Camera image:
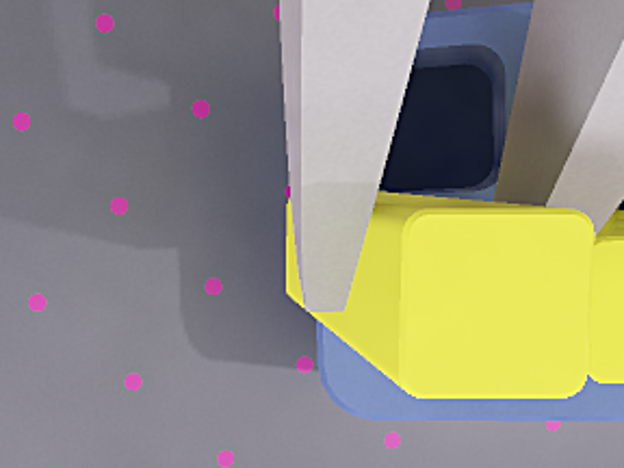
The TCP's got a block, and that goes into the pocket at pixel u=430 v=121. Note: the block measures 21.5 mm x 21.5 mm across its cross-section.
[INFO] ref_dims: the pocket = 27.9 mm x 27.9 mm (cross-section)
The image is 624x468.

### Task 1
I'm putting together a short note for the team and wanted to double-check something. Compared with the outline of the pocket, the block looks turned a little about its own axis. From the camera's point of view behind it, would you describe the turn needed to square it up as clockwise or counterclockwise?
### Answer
Counterclockwise
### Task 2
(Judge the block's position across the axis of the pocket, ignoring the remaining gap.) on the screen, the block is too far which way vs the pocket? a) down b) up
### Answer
a
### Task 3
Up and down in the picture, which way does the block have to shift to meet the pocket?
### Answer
Up
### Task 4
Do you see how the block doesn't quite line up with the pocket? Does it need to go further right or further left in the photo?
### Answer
It needs to go further right.
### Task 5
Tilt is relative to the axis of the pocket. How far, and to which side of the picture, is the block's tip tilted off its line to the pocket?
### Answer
15° to the left
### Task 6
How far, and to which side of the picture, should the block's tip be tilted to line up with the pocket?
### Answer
15° to the right
